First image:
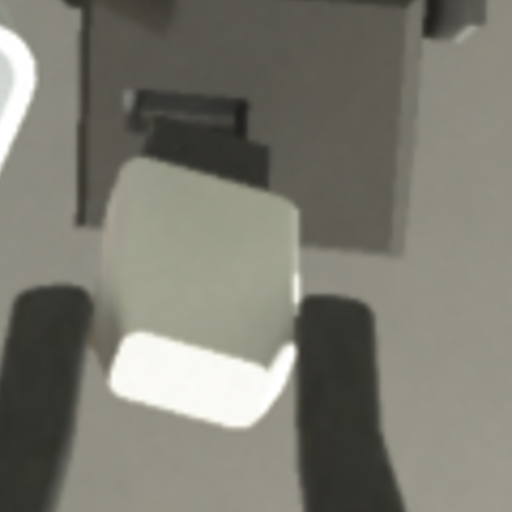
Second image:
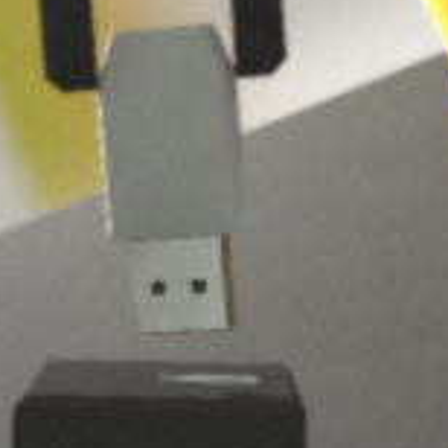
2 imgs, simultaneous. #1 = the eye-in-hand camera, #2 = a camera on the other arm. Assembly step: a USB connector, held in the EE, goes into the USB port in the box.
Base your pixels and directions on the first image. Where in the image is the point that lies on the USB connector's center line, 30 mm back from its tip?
(194, 323)
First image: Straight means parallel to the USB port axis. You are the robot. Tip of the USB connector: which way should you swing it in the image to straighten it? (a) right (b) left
a
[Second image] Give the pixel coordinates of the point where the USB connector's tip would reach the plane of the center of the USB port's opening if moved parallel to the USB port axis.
(185, 377)
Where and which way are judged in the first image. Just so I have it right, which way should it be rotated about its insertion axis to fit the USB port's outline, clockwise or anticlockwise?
Anticlockwise
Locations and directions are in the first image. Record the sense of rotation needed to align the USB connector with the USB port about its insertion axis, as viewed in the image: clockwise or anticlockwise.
anticlockwise
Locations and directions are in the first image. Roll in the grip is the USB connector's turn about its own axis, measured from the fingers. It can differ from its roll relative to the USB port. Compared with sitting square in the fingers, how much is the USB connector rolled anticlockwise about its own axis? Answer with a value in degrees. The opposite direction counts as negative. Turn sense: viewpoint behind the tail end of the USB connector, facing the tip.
-16
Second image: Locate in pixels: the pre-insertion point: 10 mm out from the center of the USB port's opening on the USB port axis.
(210, 299)
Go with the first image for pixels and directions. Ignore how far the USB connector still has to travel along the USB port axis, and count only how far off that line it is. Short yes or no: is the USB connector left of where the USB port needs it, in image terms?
No
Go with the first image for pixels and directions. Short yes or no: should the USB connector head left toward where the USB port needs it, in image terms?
Yes
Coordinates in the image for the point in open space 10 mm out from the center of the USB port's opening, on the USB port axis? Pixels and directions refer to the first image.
(171, 164)
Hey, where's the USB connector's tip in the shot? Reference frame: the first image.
(206, 148)
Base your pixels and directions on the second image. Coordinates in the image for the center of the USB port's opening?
(208, 378)
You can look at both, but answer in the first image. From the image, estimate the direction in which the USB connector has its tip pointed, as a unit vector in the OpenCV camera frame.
[-0.02, -0.31, 0.95]
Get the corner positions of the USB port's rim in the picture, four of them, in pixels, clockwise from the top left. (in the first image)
(126, 88), (249, 99), (246, 143), (124, 132)
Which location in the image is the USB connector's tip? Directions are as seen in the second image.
(187, 330)
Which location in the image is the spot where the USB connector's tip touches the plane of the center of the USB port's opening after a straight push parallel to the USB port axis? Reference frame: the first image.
(214, 119)
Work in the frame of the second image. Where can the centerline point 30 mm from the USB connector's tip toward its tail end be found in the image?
(168, 94)
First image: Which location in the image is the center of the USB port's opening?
(186, 115)
